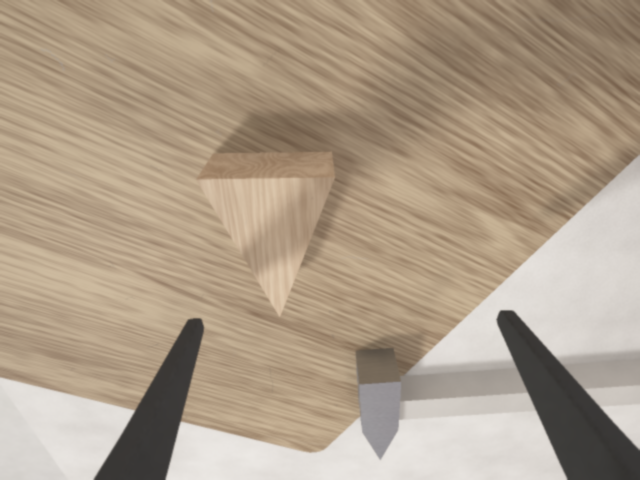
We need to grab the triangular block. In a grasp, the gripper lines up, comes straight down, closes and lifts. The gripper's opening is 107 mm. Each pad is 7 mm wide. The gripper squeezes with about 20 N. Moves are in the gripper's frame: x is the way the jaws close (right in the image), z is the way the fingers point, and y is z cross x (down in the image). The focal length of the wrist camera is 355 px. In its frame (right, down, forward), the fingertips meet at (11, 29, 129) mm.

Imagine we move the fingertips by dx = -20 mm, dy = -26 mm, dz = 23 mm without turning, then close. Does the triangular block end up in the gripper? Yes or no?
Yes
